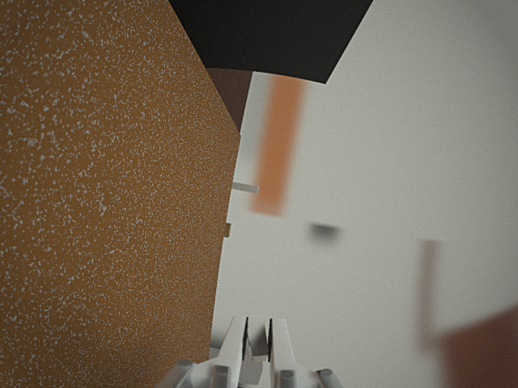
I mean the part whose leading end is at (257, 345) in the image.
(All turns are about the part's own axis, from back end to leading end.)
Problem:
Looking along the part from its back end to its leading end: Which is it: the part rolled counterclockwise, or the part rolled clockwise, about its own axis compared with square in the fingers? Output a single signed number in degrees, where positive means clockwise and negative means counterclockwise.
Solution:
-11
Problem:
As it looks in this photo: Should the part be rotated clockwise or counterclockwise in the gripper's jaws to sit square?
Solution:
Clockwise
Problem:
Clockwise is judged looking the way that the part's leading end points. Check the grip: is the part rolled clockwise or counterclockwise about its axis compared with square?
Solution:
Counterclockwise
